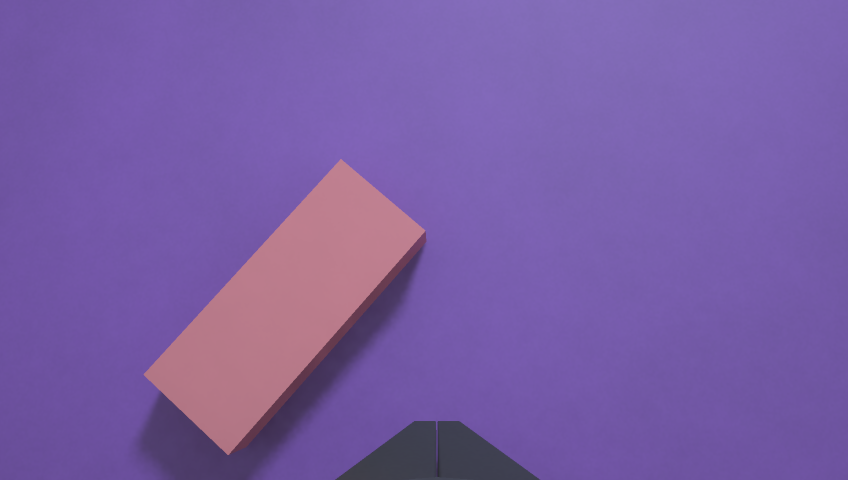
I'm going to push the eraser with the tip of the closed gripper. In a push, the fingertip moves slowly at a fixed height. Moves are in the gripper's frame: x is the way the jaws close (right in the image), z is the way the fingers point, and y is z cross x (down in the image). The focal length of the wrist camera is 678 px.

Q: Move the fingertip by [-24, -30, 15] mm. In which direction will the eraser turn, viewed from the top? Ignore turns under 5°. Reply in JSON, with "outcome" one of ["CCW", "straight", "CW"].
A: {"outcome": "CCW"}

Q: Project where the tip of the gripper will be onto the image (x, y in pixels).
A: [316, 259]

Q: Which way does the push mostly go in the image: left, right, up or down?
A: up
